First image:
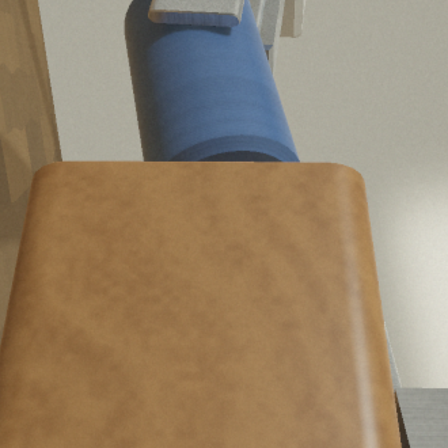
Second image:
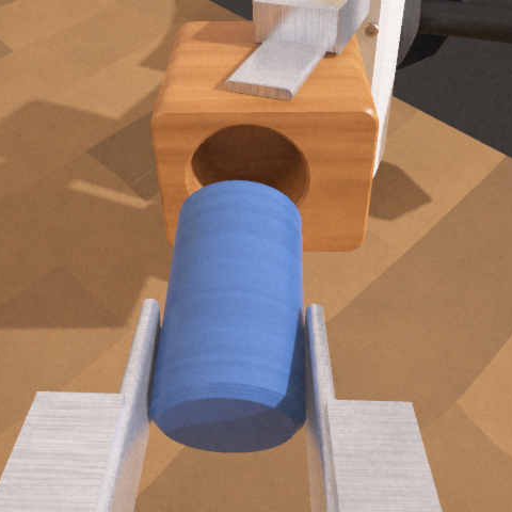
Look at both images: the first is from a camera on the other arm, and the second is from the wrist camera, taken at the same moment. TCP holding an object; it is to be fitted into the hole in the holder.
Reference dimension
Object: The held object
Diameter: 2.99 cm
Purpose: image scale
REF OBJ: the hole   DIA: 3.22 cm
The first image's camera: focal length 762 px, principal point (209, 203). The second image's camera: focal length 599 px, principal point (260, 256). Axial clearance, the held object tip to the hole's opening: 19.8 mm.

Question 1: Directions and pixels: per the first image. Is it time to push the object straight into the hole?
No. Swing the object's tail end 10.2° right, pivoting on its leading end. Move the object 2.1 mm left and 1.1 mm toward the camera. Then slide it straight in.
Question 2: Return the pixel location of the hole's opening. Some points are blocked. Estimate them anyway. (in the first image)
(216, 283)
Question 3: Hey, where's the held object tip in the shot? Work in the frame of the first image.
(228, 196)
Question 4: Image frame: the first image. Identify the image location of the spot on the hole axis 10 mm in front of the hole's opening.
(216, 235)
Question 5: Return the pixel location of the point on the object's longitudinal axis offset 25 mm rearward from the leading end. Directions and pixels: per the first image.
(207, 104)
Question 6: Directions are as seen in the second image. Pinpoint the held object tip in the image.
(240, 218)
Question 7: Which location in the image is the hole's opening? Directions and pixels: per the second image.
(247, 180)
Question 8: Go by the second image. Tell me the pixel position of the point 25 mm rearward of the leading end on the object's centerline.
(234, 303)
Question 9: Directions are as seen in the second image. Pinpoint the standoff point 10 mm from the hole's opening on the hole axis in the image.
(246, 202)
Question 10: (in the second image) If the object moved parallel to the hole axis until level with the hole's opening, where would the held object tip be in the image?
(243, 173)
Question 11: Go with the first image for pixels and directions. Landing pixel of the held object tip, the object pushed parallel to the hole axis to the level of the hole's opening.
(228, 286)
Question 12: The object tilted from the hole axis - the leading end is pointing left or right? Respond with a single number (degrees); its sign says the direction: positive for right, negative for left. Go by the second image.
+0.2
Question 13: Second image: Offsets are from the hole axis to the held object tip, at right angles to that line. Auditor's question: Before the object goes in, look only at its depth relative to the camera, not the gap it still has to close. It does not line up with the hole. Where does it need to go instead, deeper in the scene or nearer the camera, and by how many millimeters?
Deeper in the scene, 2.0 mm
